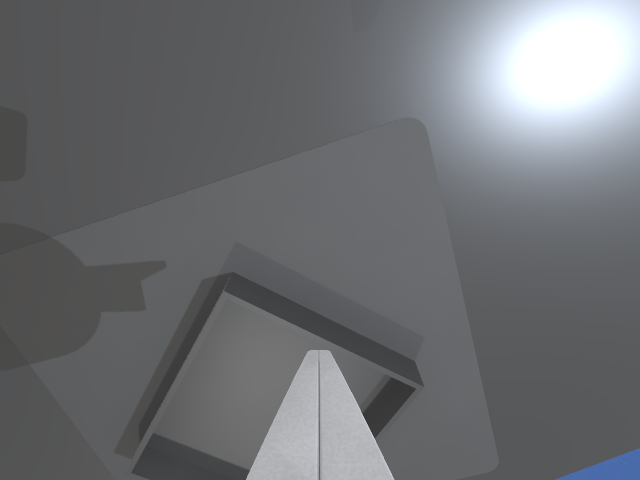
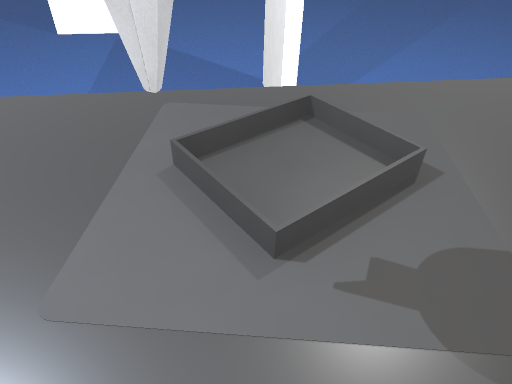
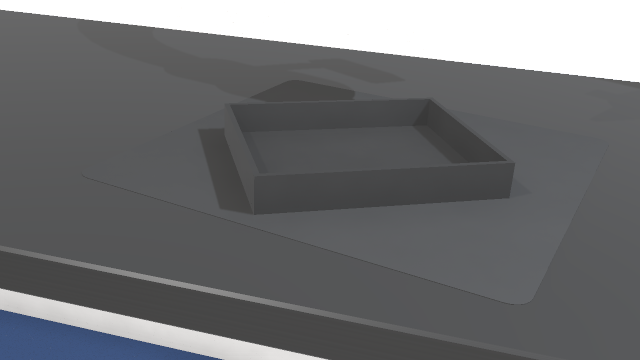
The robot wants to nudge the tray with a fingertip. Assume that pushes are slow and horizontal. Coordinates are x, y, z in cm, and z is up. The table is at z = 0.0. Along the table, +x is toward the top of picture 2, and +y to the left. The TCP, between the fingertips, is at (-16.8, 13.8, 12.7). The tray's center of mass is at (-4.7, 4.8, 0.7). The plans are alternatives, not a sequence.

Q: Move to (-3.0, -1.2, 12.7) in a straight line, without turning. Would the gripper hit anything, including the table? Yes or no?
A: No

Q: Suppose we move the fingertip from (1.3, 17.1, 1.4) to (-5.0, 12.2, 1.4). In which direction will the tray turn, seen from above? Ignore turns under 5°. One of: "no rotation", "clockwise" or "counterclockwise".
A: counterclockwise

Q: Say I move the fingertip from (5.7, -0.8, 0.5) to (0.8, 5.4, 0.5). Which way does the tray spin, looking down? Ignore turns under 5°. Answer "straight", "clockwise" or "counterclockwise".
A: counterclockwise

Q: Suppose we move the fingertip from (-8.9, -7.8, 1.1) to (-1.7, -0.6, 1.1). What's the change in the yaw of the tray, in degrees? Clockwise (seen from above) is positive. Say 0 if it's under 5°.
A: -24

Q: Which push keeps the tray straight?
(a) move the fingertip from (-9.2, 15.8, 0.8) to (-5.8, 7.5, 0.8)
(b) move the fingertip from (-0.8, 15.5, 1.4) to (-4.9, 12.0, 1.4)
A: (a)

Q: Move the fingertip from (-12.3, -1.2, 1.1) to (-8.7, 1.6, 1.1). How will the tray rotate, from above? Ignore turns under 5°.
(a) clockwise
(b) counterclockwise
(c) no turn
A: c
